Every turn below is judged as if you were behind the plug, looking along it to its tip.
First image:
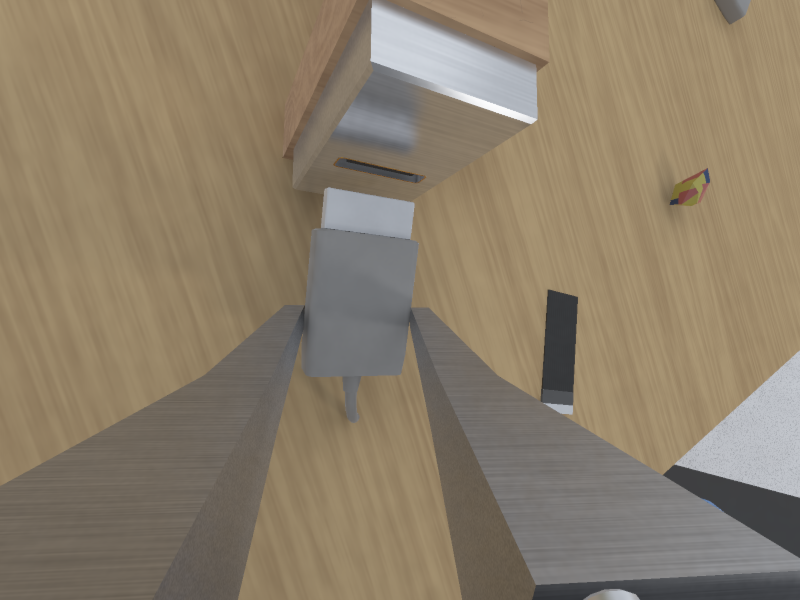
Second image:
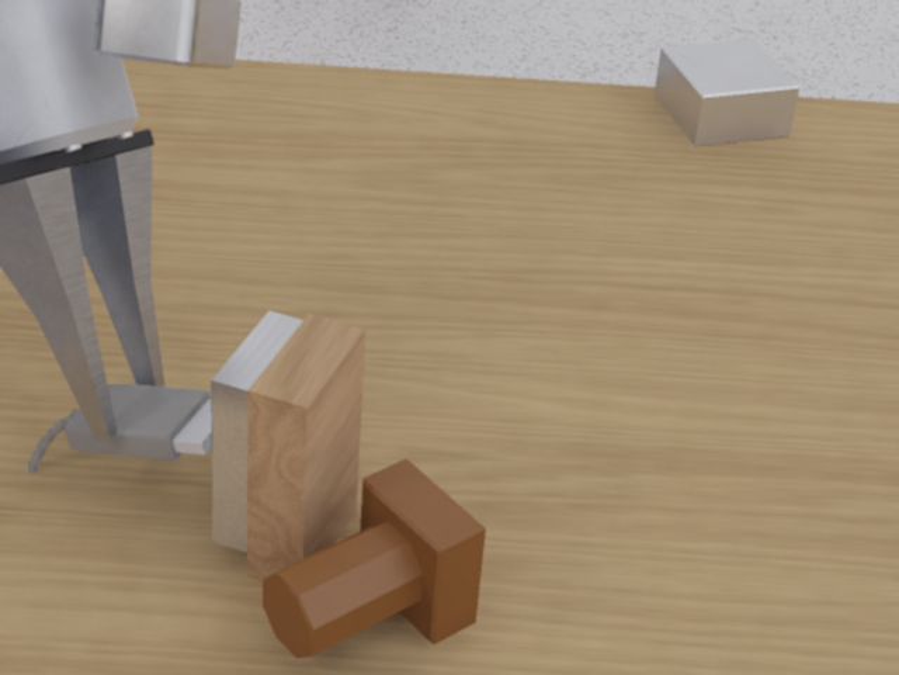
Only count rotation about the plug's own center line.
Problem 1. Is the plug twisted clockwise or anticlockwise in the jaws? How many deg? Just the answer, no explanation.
clockwise, 17.8°
